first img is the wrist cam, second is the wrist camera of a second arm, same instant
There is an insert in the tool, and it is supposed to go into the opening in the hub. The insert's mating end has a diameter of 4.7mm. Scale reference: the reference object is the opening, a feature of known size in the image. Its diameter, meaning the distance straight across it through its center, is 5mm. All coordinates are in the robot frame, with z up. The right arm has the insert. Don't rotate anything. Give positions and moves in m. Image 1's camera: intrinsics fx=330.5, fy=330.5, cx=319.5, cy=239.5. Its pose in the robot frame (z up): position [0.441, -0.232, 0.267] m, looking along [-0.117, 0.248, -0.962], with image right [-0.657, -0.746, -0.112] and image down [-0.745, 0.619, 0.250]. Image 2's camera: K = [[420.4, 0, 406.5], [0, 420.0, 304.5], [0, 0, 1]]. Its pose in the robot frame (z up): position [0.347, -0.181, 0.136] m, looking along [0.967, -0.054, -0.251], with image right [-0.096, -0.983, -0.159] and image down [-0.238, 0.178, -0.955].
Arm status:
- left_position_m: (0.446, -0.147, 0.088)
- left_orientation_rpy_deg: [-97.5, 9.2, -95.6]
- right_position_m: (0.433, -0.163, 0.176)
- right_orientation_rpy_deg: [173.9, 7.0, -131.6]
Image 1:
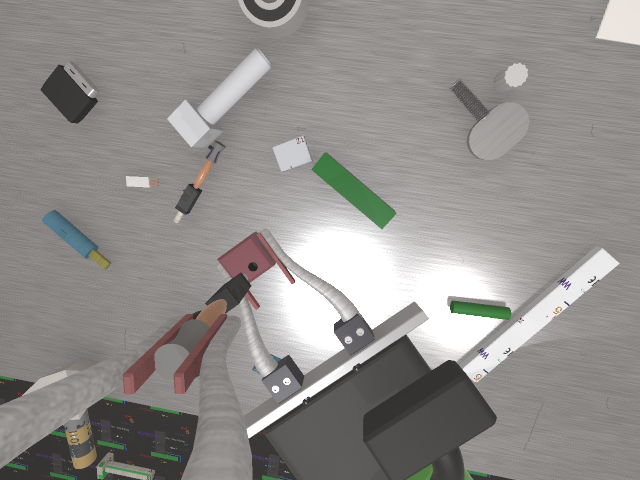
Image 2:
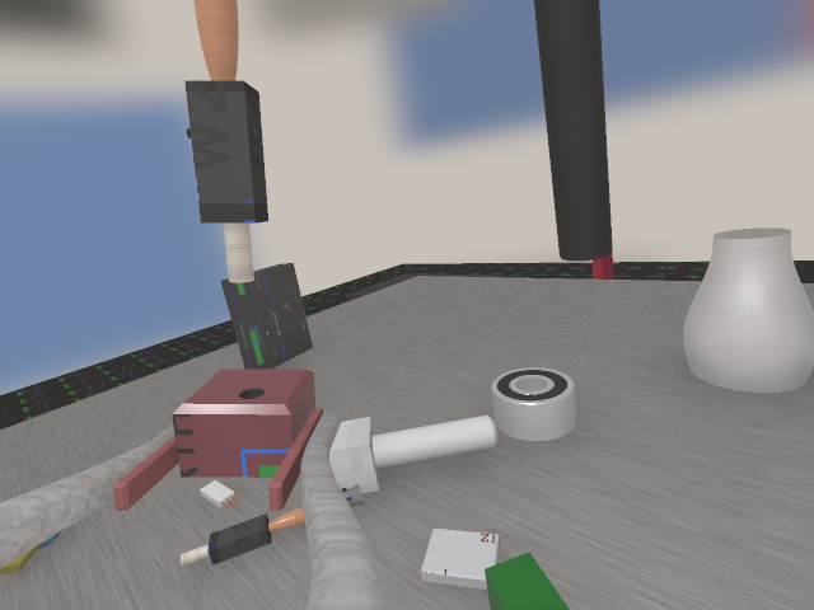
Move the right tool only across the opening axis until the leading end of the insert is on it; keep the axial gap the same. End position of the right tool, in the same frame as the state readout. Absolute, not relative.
(0.433, -0.163, 0.176)

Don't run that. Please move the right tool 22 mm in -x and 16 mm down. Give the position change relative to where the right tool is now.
(-0.022, 0.000, -0.016)
